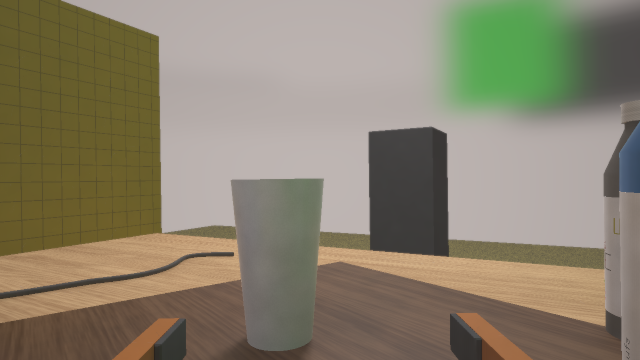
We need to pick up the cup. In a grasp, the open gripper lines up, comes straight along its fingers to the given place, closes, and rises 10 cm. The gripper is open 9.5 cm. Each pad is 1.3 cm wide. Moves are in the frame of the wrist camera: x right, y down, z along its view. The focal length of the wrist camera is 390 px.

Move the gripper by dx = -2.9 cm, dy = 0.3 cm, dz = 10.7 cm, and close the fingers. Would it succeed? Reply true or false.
false

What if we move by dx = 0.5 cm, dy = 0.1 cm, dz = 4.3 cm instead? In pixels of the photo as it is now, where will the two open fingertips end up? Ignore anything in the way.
(228, 301) and (429, 298)

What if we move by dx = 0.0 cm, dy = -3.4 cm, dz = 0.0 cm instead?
(186, 240) and (449, 236)

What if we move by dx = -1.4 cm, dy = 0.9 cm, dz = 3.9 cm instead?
(184, 321) and (390, 317)

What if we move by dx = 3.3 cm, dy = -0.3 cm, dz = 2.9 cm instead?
(284, 303) and (502, 299)
